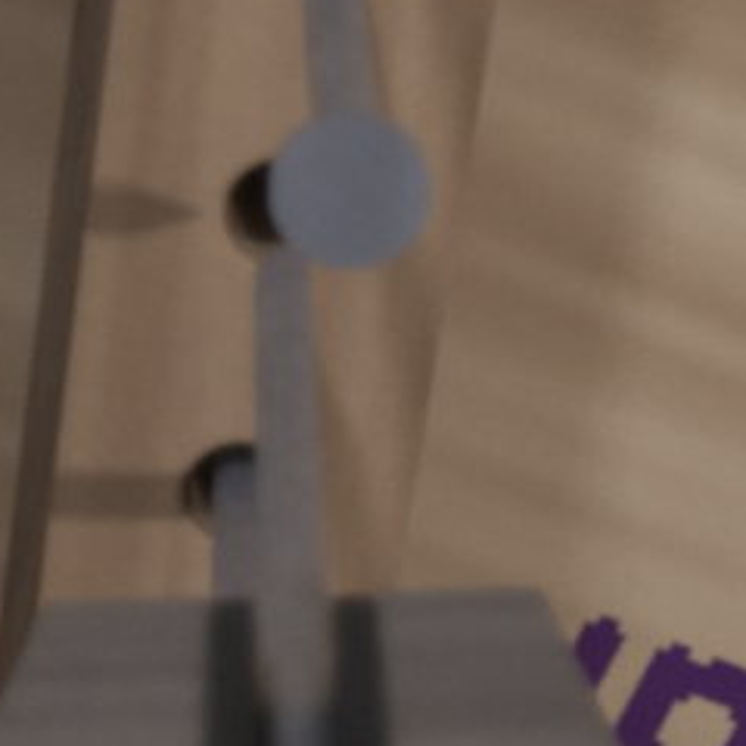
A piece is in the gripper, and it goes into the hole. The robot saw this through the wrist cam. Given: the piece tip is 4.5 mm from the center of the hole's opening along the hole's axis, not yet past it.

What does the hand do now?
It's lined up and straight, so push it straight in.
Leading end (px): (281, 250)
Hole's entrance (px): (280, 216)
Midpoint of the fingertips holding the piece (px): (296, 744)
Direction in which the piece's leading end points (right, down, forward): [-0.01, -0.34, 0.94]
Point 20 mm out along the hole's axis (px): (285, 377)
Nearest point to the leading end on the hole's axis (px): (281, 249)
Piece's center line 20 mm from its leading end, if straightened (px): (286, 421)
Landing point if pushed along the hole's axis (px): (280, 217)
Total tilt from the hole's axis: 0 degrees
